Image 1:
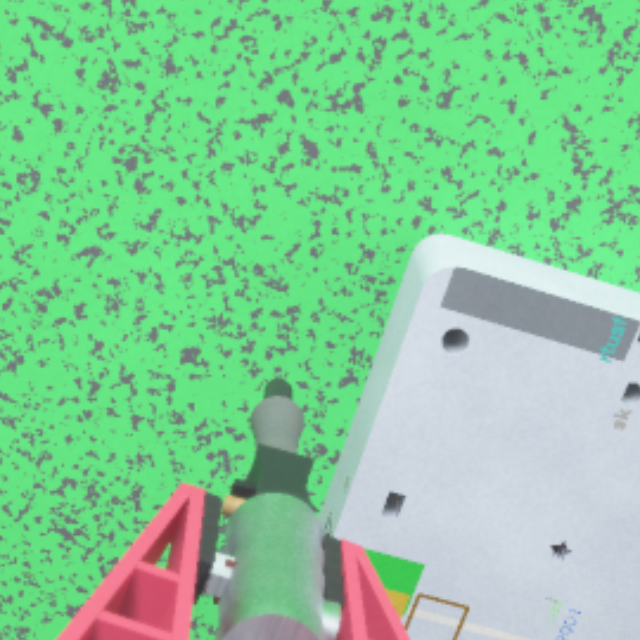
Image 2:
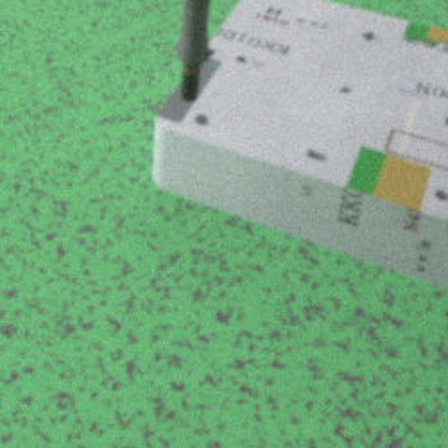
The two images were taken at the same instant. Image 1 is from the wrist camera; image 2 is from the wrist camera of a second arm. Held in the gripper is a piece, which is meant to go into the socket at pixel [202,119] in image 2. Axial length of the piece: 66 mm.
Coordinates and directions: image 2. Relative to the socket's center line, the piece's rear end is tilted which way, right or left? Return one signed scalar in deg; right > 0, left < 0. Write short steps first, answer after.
Tip at [189, 96]
20 mm back along its center line: [195, 16]
If it were straight, that would be at [194, 15]
The difference has a component of 1.1 px right
At about 4.97 px/mm, that's 1.1 / 4.97 = 0.2 mm
Its rear end leans asin(0.2 / 20) = 1° that way, so its tip points left
Answer: 1
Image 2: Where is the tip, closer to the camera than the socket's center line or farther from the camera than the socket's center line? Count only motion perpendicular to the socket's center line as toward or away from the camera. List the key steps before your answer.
Image 2: tip at [189, 96], socket at [202, 119]
Image 1: tip at [278, 391], socket at [455, 341]
Let g be the gap along the axis, d the offset away from image 2's camera, and s the offset to the right in image 2
s ≈ -3.4 mm
In image 2 it looks 4.4 mm out along the axis: 0.79 g + 0.61 d + 0.01 s = 4.4
In image 1 it looks -24.4 mm across the axis (right is positive): 0.94 d - 0.33 s = -24.4
Solving: g = 26.6 mm, d = -27.2 mm
Answer: closer
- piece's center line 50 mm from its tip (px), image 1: [273, 572]
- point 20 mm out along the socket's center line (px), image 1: [472, 388]
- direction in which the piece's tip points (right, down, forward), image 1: [0.01, -0.45, 0.89]
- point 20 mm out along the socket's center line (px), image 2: [207, 52]
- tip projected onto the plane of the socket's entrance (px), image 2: [183, 194]
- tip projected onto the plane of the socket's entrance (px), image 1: [278, 328]
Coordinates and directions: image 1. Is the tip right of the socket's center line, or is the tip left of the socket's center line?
left
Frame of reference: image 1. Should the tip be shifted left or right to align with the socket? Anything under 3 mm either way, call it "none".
right
